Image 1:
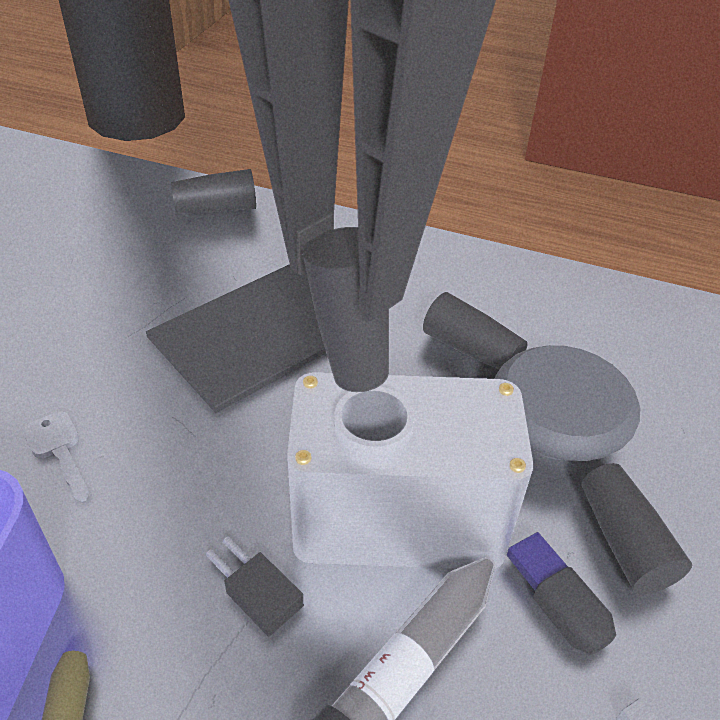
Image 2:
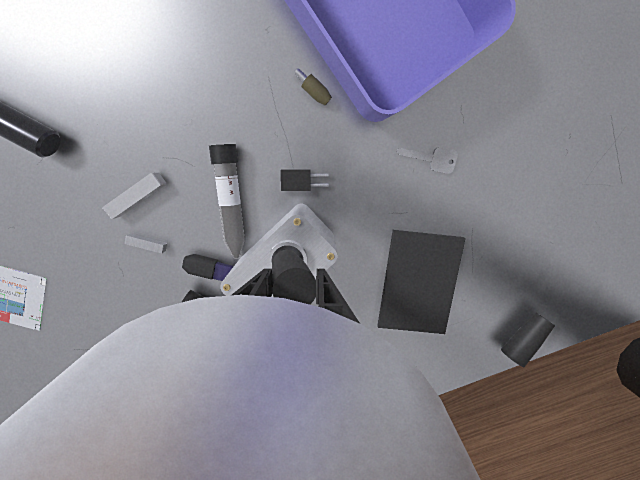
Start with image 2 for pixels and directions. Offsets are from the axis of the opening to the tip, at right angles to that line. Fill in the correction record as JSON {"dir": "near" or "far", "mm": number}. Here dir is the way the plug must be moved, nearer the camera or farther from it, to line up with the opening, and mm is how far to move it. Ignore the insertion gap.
{"dir": "far", "mm": 6.0}
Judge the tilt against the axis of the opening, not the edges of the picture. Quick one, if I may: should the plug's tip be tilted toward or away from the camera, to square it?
Toward
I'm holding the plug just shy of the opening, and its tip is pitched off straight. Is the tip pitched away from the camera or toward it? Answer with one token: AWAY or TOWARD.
AWAY
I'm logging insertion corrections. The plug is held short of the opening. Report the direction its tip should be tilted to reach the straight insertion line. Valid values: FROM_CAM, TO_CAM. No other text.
TO_CAM
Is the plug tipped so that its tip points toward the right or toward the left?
Its tip points toward the left.
